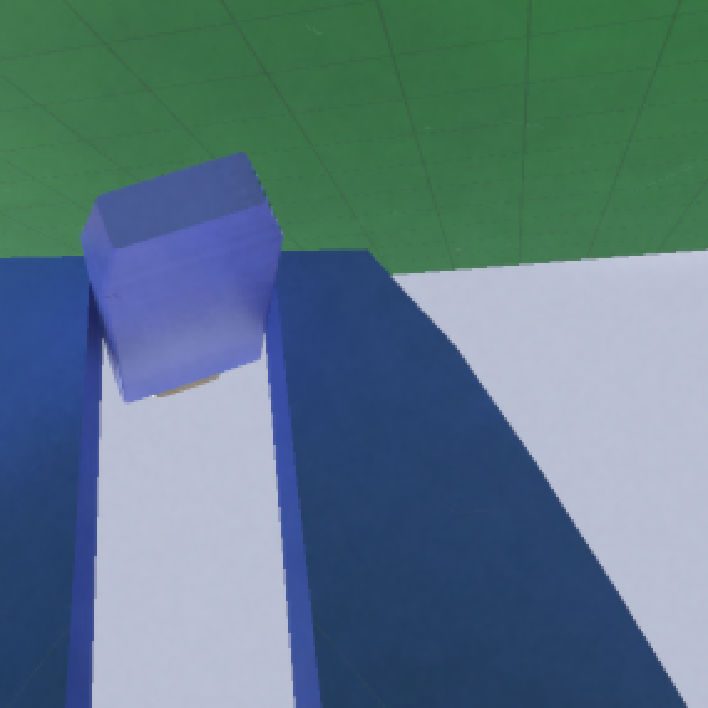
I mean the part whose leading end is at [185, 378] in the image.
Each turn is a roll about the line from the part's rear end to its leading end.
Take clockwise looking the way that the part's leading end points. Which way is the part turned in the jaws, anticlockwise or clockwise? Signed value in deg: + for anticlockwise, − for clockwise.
+18
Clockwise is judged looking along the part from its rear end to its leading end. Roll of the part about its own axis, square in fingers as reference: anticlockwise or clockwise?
Anticlockwise
